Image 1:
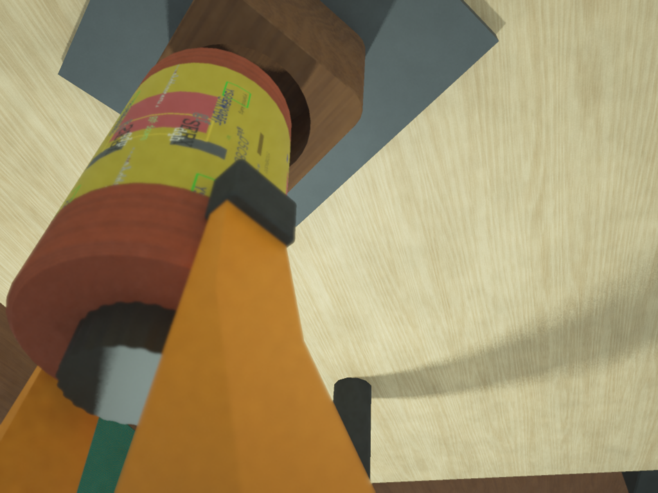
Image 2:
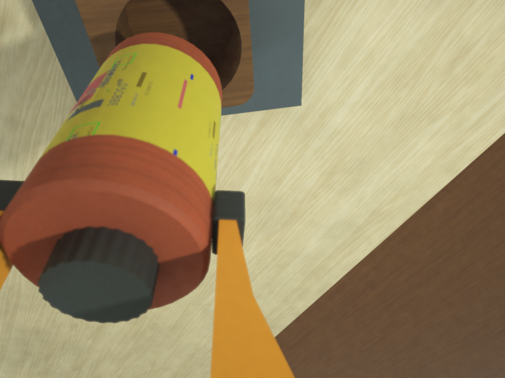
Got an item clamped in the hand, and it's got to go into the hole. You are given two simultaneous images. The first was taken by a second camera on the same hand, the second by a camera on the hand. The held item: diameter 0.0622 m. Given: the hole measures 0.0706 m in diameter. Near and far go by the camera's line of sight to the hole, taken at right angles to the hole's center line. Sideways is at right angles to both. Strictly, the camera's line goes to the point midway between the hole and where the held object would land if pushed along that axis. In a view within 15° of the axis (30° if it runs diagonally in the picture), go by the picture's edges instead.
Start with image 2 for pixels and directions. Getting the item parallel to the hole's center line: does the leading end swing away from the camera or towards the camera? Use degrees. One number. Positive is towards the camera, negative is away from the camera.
1

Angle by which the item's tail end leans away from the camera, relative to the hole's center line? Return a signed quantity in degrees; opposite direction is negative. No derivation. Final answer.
-1

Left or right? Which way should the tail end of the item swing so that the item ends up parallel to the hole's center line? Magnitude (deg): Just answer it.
6° right

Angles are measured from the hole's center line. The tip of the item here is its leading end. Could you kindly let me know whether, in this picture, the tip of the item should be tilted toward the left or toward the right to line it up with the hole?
The tip should be tilted toward the left.

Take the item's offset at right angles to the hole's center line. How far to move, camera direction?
11.8 mm toward the camera.
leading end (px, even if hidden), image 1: (215,122)
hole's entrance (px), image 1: (236,119)
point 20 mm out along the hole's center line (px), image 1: (226,141)
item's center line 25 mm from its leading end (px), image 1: (206,154)
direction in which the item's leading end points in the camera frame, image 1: [-0.03, -0.66, 0.75]
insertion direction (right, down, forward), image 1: [0.07, -0.69, 0.72]
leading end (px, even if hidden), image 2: (163,90)
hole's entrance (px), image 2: (180,49)
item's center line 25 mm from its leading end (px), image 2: (156,114)
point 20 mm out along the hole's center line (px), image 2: (180,65)
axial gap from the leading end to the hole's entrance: 28.0 mm
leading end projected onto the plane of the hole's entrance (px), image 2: (165,67)
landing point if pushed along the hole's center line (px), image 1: (230,91)
